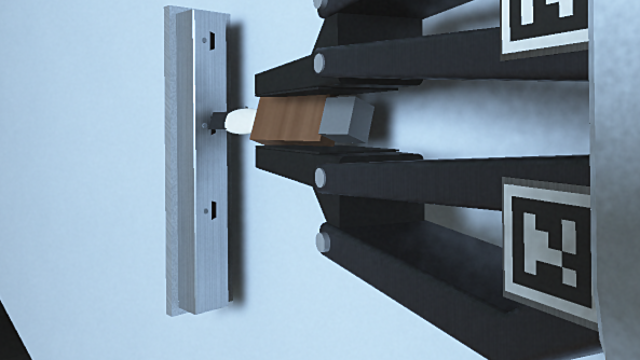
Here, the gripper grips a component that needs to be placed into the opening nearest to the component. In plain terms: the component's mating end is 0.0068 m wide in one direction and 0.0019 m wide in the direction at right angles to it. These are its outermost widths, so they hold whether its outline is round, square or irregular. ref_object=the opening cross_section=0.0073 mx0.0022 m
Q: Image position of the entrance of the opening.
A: [213, 125]
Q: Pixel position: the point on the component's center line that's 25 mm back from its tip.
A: [255, 121]
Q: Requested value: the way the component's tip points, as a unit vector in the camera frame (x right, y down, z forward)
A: [-0.65, 0.01, 0.76]
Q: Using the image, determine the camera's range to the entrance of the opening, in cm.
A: 21.7 cm
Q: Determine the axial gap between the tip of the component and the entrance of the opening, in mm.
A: 0 mm
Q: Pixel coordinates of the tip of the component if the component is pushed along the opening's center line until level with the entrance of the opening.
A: [212, 121]
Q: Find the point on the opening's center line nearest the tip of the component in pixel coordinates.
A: [213, 125]
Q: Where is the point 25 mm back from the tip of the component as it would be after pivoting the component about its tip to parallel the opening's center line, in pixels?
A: [255, 121]
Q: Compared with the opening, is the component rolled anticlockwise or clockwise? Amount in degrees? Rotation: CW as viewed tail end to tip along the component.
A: clockwise, 19 degrees
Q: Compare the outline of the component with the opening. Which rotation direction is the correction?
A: Counterclockwise
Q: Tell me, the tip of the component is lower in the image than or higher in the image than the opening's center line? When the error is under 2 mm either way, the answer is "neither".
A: neither
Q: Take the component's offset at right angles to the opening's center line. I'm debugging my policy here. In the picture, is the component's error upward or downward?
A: Upward
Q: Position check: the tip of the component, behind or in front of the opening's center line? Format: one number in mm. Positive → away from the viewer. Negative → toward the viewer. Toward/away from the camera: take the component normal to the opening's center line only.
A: 0
